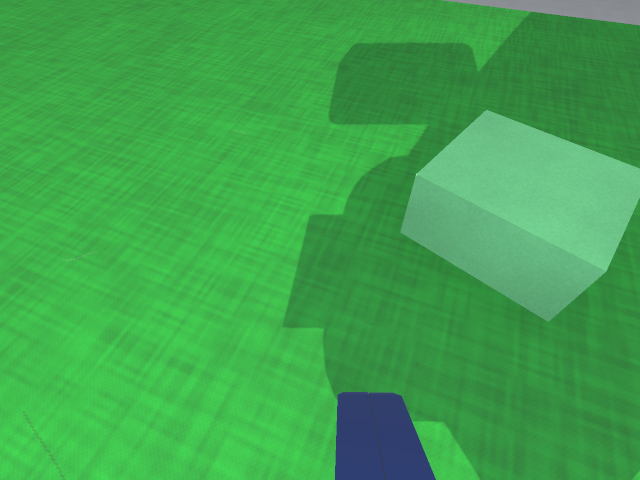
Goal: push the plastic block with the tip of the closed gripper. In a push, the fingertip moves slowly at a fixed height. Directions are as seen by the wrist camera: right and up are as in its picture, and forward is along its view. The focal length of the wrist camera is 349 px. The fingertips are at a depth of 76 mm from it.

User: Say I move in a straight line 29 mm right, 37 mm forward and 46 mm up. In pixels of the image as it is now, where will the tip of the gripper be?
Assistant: (441, 205)

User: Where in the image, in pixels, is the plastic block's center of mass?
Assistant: (514, 205)

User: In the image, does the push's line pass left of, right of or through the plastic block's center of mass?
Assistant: Left of it

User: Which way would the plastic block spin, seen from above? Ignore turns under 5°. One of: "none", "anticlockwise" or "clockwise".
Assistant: clockwise
